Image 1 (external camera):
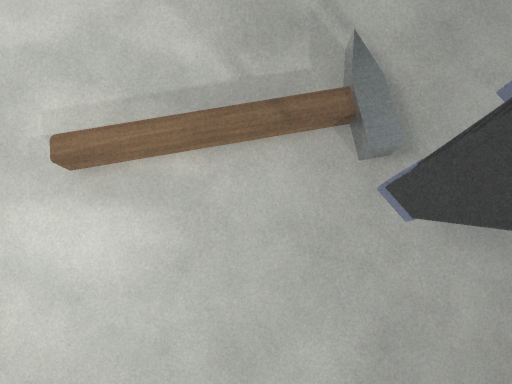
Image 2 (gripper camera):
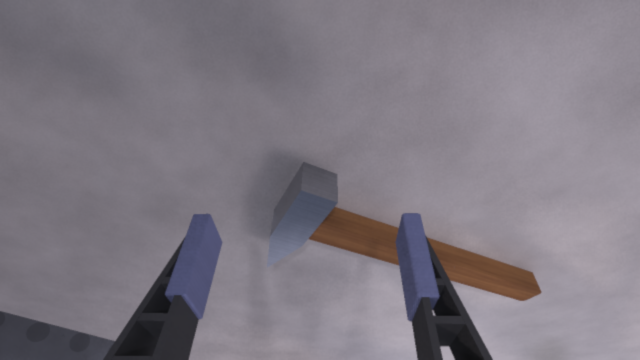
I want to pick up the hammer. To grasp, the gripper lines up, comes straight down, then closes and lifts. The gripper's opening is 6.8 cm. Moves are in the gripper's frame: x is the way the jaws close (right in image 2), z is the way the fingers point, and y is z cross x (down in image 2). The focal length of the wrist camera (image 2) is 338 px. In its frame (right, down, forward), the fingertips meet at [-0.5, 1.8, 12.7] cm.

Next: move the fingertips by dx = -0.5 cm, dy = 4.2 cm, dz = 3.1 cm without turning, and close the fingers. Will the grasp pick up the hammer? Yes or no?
No
